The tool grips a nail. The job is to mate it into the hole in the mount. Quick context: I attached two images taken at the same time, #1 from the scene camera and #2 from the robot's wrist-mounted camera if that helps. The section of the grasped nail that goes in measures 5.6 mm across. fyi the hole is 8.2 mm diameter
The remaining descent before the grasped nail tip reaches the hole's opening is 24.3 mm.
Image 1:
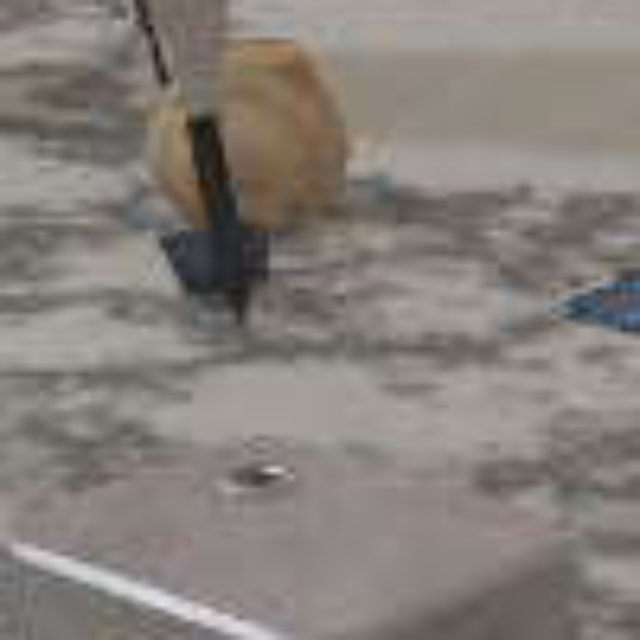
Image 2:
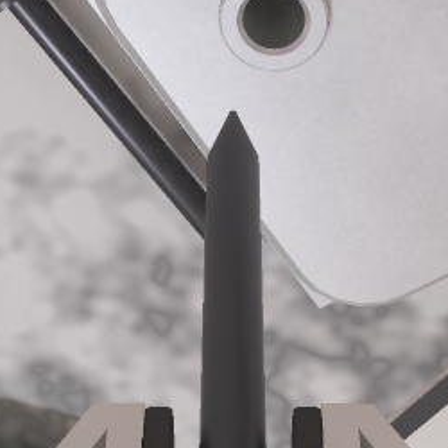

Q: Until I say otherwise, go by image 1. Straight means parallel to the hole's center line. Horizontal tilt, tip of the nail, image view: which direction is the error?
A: Right
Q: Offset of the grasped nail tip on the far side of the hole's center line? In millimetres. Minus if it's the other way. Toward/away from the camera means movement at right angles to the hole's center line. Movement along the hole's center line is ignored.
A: 3.1
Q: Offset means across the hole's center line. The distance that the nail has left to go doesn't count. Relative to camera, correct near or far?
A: Near
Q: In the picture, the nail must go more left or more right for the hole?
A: More right
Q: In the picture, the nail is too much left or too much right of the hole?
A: Too much left
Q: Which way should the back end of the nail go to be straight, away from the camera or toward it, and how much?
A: Away from the camera, 7 degrees.
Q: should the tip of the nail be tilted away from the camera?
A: no
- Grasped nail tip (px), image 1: (243, 327)
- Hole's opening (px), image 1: (257, 475)
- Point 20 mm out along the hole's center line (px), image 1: (257, 358)
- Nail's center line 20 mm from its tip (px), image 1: (221, 217)
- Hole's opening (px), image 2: (273, 21)
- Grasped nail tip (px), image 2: (232, 113)
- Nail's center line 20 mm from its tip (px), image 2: (232, 236)
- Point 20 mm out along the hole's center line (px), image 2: (266, 85)
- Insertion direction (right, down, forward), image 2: [0.07, -0.48, 0.88]
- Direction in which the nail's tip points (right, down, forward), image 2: [0.00, -0.65, 0.76]
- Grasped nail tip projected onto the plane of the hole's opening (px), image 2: (245, 32)
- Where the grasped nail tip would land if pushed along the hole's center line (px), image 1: (242, 468)
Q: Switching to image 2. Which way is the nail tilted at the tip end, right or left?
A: Left
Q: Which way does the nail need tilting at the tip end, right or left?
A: Right
